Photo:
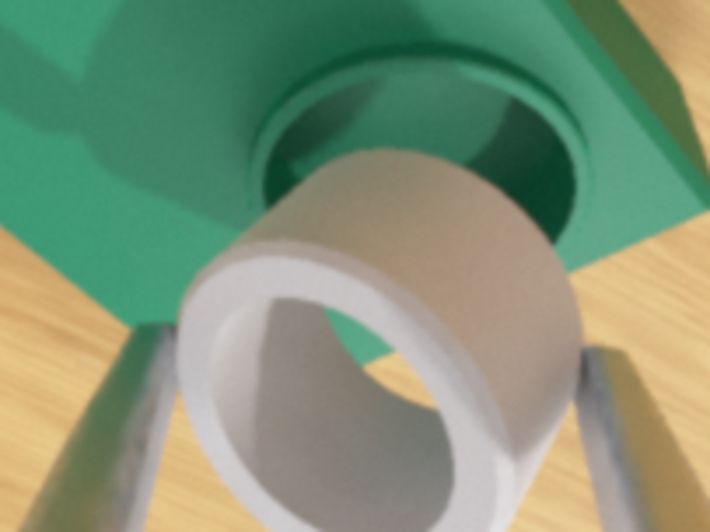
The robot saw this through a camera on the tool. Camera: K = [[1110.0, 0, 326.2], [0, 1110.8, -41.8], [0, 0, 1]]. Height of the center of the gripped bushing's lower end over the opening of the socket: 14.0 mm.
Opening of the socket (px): [418, 195]
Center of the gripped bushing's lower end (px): [420, 303]
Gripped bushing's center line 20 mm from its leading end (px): [332, 414]
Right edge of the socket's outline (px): [576, 191]
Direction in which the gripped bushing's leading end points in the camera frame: [0.50, -0.28, 0.82]
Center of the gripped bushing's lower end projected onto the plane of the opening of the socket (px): [417, 211]
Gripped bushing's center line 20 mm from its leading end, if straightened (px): [427, 471]
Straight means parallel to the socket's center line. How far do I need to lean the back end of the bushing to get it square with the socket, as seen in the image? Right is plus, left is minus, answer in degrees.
26°
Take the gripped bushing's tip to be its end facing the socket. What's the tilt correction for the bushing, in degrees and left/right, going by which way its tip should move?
26° left
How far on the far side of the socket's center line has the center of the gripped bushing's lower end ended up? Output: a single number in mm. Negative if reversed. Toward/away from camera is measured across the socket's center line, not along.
+2.6
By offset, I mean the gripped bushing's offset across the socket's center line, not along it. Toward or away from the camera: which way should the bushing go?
Toward the camera
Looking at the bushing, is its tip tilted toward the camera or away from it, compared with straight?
away
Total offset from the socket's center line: 2.6 mm
